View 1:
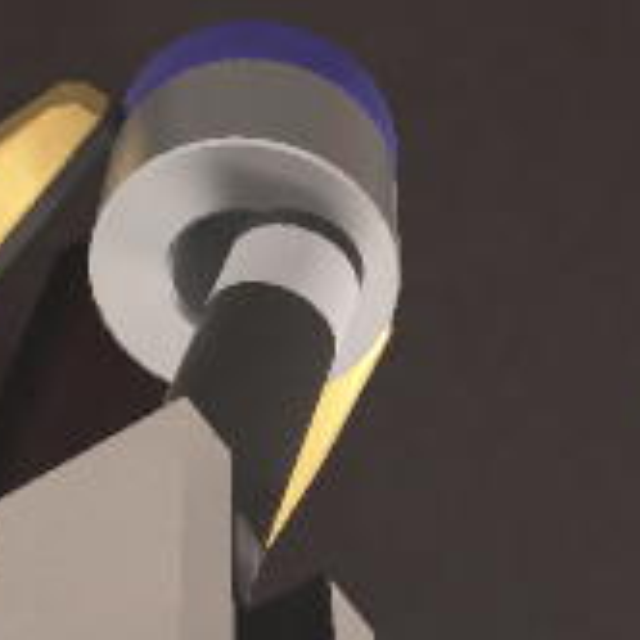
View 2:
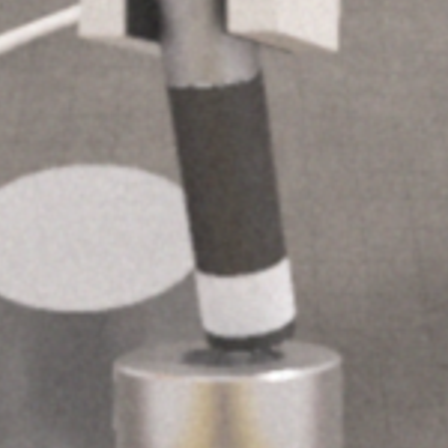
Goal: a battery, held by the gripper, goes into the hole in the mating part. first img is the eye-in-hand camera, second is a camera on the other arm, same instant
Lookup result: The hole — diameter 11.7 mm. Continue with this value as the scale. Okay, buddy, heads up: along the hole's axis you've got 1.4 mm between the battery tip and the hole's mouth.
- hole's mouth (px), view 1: [241, 276]
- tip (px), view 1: [300, 257]
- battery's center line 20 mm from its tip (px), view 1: [230, 428]
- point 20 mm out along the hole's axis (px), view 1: [227, 420]
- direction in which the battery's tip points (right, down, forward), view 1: [0.37, -0.54, 0.76]
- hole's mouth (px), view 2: [228, 356]
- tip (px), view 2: [251, 336]
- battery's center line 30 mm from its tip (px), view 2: [215, 82]
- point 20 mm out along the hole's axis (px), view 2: [225, 177]
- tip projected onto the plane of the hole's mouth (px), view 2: [251, 349]
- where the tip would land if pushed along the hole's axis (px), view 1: [300, 248]
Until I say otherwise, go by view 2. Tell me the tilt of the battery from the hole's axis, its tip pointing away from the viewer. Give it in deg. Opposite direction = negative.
14.3
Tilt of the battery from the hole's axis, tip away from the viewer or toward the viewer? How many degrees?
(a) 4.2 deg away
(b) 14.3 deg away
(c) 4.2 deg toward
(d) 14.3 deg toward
b
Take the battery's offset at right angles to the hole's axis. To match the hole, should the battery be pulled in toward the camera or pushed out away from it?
Pulled in
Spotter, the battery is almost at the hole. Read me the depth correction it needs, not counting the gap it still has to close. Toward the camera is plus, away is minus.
+5 mm
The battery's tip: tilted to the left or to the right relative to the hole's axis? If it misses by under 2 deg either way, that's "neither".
right
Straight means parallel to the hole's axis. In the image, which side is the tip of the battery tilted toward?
Right
